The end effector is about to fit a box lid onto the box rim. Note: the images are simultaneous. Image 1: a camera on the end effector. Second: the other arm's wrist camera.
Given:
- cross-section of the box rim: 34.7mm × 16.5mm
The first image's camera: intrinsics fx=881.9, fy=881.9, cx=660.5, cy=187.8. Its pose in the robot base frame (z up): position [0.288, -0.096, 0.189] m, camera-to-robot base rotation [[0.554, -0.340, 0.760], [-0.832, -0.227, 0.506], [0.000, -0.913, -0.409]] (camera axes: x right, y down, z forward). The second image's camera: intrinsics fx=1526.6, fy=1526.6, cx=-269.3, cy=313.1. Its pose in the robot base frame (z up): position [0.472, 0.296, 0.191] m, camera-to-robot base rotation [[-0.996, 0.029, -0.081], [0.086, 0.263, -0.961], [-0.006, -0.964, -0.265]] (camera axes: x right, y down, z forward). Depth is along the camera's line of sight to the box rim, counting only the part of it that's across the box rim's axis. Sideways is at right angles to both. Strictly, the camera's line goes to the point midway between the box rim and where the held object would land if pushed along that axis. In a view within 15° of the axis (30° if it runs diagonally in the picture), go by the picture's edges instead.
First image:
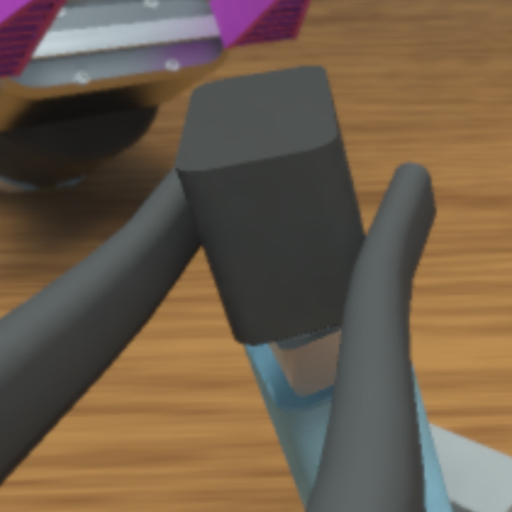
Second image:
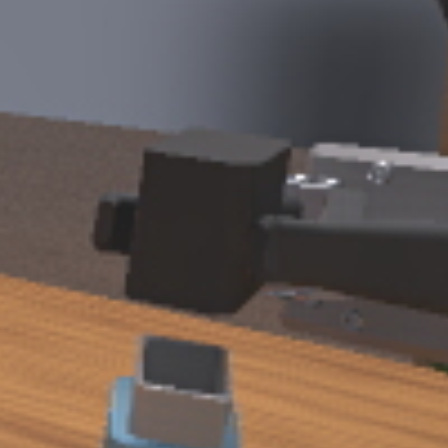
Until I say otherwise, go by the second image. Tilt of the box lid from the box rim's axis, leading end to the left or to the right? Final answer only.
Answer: Right

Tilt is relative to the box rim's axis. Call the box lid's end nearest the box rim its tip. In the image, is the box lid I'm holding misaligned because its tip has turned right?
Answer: Yes

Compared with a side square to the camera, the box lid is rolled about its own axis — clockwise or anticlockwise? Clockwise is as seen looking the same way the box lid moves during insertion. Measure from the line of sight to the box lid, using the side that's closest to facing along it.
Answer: Clockwise

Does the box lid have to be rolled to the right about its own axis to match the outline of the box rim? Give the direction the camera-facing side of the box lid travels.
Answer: Yes

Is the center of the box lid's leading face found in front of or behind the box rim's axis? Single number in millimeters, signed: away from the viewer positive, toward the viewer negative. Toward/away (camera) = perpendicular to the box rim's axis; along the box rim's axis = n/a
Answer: 14.4

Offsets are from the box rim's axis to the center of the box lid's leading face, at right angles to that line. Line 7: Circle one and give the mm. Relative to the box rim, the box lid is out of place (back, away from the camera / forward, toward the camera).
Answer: Back, away from the camera, 14.4 mm

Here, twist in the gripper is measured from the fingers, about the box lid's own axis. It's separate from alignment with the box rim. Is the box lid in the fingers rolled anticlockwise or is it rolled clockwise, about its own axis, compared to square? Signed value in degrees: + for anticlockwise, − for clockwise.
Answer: 22
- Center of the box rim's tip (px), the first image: (303, 289)
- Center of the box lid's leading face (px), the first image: (304, 269)
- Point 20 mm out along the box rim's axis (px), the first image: (271, 191)
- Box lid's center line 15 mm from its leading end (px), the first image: (280, 187)
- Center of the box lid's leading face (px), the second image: (198, 287)
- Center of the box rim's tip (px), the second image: (183, 365)
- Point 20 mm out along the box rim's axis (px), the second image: (203, 261)
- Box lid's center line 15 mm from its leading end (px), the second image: (210, 211)
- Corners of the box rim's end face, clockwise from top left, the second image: (140, 332), (227, 346), (233, 402), (135, 385)
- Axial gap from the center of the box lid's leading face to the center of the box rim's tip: 11.5 mm
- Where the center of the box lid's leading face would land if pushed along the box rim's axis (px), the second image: (187, 344)
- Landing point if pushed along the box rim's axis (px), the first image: (322, 327)

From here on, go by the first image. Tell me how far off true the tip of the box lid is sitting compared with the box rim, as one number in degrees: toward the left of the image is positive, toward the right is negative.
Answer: 2°

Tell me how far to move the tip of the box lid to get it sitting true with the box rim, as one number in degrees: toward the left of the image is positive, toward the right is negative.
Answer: -2°

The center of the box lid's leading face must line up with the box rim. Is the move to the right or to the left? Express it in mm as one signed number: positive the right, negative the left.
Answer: -1.1

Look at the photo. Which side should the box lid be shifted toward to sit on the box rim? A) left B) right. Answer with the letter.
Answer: A
